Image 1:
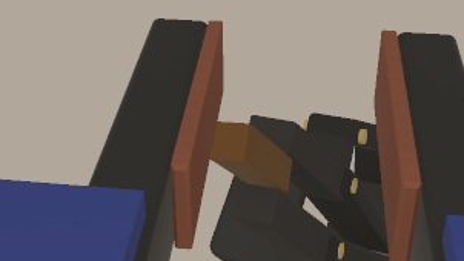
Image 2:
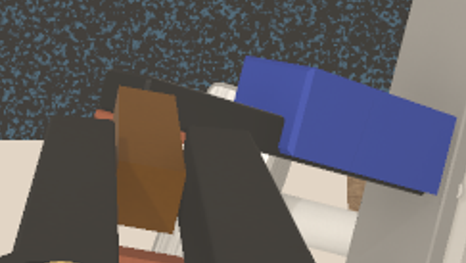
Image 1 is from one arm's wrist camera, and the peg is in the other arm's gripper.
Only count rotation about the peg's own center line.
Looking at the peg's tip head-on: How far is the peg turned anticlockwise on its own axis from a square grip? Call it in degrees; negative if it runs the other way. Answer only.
+6
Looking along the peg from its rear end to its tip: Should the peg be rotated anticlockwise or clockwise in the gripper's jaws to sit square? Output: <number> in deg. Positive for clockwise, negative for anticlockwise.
-6
